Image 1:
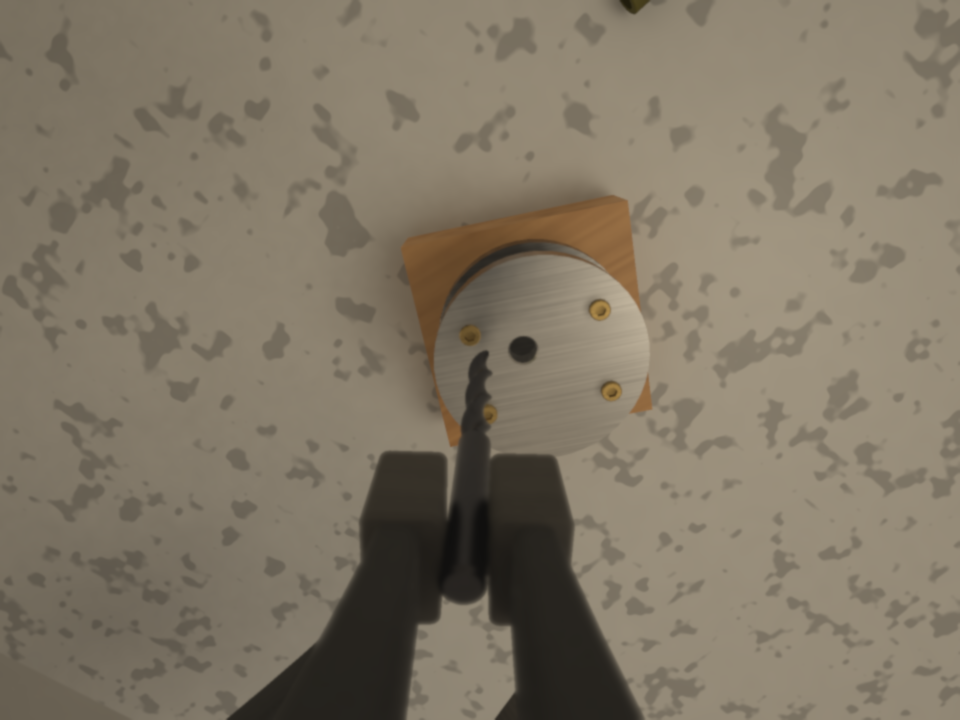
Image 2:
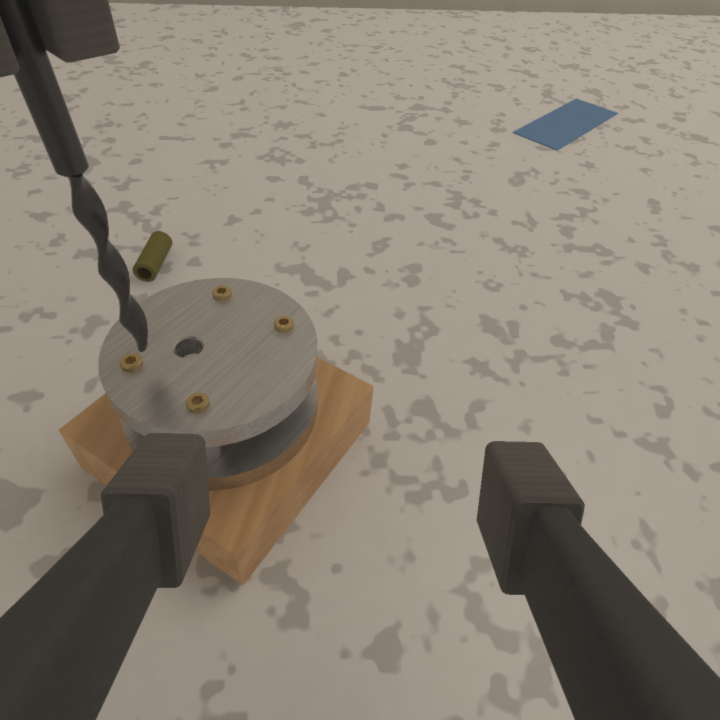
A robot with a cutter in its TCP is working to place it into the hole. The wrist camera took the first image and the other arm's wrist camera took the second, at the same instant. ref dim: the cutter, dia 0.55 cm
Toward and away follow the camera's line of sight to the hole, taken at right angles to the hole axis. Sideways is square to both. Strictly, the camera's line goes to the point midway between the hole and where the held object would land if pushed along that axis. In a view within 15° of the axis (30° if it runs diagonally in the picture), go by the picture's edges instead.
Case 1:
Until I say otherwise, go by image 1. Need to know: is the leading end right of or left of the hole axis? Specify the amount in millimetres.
10.3 mm left

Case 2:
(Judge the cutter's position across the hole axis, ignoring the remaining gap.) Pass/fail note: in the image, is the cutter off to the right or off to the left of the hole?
Off to the left

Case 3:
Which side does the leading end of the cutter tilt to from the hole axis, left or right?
right

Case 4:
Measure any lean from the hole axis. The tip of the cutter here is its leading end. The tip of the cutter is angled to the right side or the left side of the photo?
It is angled to the right side.

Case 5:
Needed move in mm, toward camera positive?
-1.8 mm

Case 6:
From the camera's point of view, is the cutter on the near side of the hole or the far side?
The near side.

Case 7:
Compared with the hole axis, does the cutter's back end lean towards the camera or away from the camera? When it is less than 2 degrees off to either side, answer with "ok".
ok

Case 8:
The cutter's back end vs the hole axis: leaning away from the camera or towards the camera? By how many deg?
1 degree towards

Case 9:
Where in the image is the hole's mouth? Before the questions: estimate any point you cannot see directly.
(523, 350)

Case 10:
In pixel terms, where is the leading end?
(481, 359)

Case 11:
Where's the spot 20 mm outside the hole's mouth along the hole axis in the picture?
(529, 380)

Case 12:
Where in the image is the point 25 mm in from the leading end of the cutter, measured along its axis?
(478, 400)

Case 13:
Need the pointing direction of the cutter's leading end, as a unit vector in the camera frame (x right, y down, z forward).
[0.03, -0.32, 0.95]

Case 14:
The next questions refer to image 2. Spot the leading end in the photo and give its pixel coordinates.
(142, 343)

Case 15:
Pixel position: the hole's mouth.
(188, 346)

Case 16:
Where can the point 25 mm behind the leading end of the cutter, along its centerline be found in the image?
(107, 256)

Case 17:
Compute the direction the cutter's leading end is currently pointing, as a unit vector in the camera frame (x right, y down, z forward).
[-0.02, 0.68, 0.74]

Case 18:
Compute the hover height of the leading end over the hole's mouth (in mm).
8.1

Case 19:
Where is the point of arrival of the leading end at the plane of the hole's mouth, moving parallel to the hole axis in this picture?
(150, 366)

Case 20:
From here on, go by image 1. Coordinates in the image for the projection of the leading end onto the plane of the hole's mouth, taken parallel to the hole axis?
(481, 348)

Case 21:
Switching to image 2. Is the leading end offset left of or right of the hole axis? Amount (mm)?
9.9 mm left
